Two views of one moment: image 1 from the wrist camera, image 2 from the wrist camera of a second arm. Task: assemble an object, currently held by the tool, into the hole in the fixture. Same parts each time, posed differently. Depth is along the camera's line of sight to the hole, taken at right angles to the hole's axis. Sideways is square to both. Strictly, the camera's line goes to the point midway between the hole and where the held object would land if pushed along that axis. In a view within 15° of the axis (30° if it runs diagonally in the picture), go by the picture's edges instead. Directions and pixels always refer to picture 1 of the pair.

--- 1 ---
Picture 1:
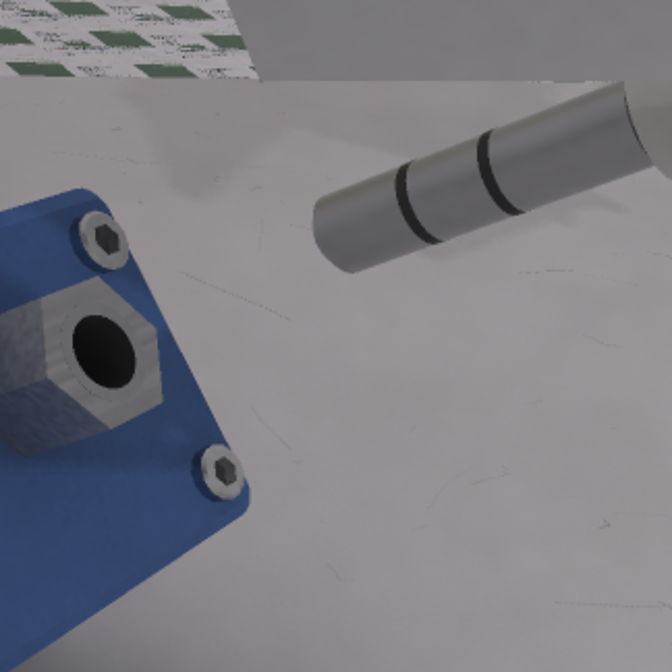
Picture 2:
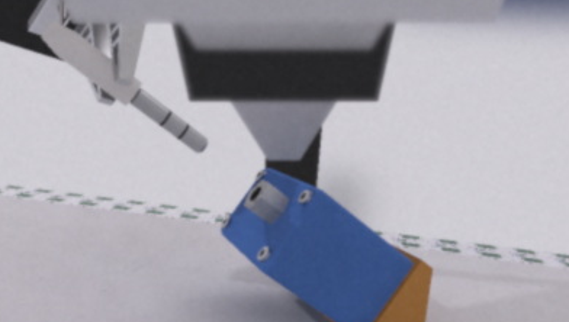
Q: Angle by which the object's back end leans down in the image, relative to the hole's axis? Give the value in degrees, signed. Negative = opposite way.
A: 0
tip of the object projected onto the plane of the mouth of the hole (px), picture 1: x=98, y=325

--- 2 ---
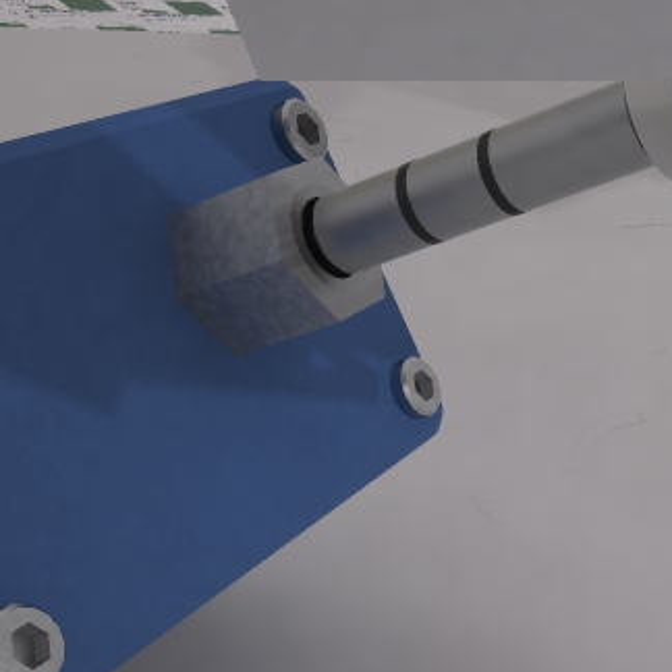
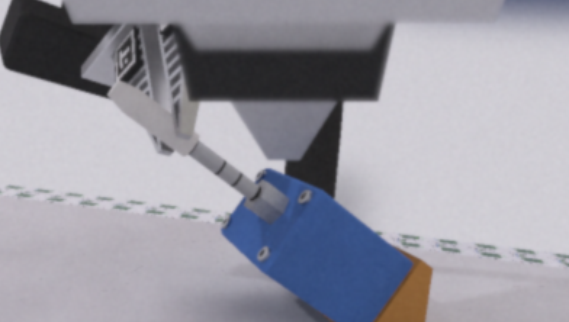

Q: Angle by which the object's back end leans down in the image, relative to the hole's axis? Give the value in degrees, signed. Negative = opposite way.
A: 0
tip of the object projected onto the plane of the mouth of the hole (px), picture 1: x=330, y=238

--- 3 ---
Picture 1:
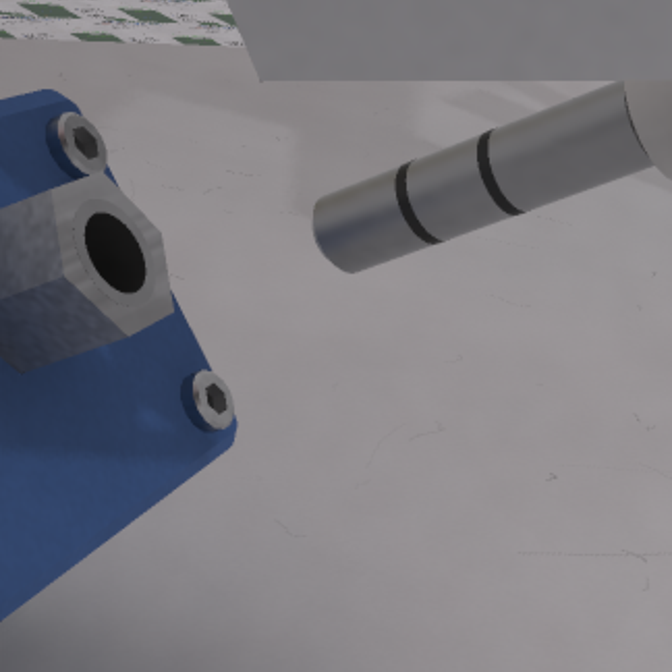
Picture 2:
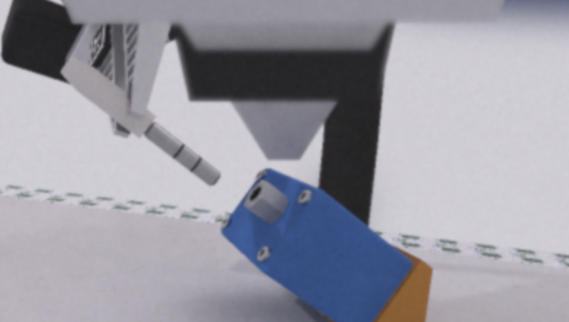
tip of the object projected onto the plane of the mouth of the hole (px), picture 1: x=166, y=295

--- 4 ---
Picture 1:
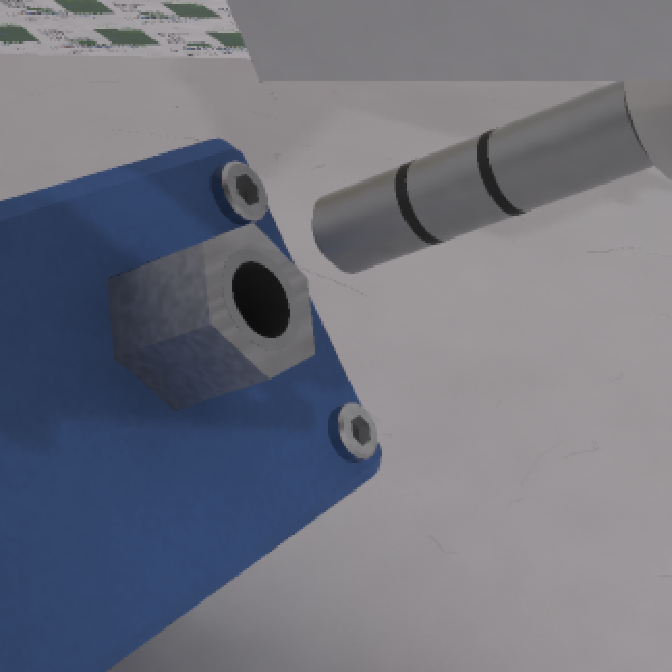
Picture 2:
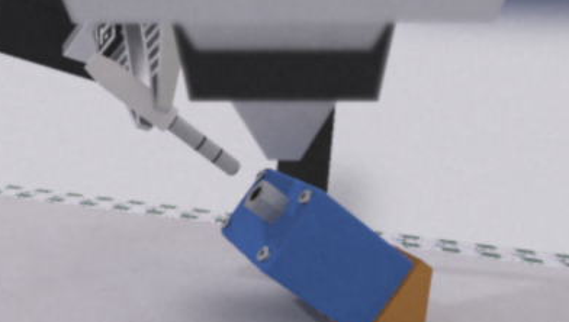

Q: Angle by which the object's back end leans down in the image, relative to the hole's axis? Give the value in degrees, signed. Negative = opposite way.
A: 0
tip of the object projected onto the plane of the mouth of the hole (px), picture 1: x=230, y=275

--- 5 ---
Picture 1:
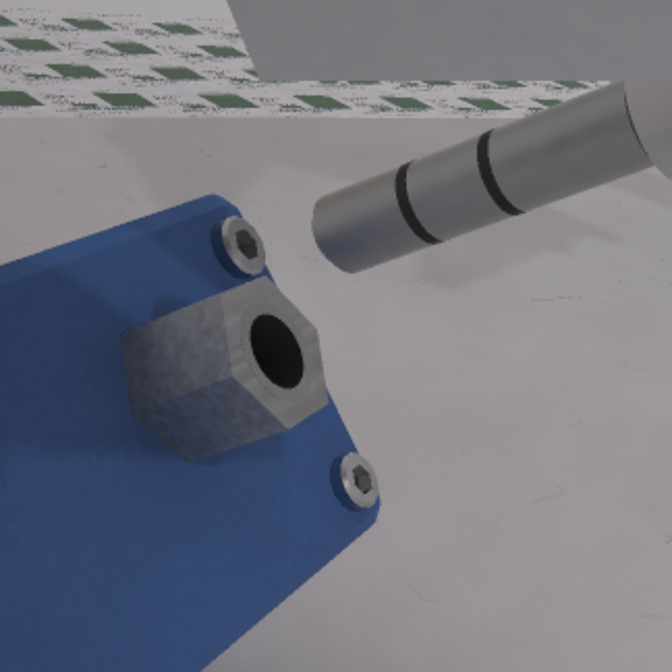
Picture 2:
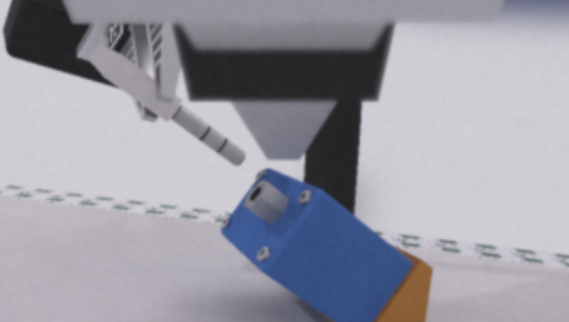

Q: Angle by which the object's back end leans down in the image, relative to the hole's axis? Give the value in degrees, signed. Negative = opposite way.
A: 1
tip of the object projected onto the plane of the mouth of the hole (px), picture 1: x=223, y=281

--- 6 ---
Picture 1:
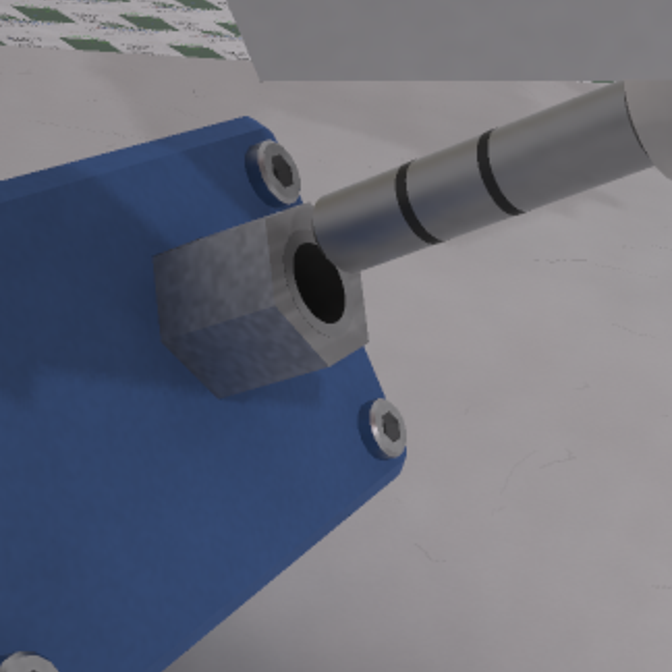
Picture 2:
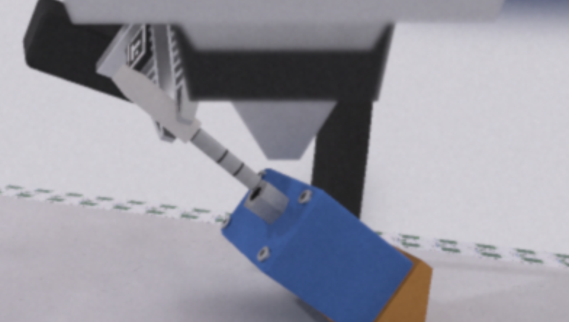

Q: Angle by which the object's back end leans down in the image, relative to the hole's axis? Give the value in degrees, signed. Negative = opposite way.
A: -2
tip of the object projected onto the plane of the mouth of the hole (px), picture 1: x=311, y=244
